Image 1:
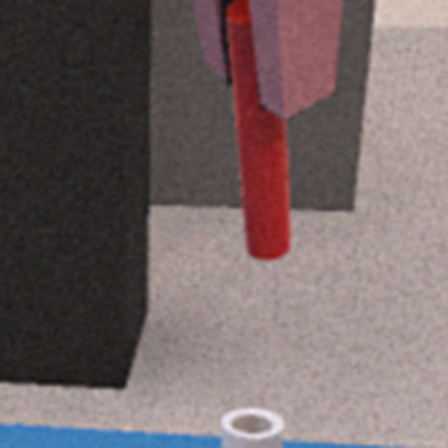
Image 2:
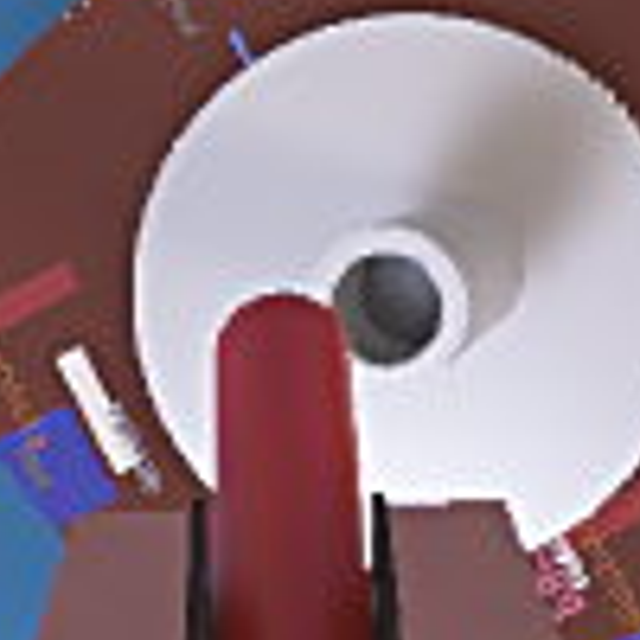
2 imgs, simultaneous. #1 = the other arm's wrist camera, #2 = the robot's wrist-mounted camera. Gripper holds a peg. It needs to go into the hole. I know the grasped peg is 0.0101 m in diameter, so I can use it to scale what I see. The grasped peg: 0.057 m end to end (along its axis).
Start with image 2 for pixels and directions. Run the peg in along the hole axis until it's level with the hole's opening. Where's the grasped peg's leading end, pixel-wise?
[384, 296]

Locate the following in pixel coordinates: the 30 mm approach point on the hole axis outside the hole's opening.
[321, 346]

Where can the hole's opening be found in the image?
[384, 309]

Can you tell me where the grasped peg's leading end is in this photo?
[282, 354]

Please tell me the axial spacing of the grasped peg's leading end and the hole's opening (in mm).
45 mm

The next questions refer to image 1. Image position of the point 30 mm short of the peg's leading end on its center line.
[261, 132]

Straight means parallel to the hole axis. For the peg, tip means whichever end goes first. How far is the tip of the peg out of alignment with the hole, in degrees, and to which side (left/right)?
6 degrees, right

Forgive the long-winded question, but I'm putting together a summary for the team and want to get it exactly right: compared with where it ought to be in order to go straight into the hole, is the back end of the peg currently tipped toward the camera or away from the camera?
Toward

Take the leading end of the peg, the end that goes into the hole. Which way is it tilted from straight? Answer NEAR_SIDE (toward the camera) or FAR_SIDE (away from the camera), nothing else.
FAR_SIDE

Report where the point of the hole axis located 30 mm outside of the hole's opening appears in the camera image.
[260, 309]

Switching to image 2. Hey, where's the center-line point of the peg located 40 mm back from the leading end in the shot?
[292, 613]

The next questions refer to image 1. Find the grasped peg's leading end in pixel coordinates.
[268, 245]

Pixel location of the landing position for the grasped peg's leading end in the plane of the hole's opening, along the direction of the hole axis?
[256, 421]

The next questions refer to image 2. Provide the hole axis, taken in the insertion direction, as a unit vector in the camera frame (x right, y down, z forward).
[0.28, -0.17, 0.94]

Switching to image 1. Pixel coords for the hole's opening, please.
[252, 422]

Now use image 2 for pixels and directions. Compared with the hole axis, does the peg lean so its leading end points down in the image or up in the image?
up
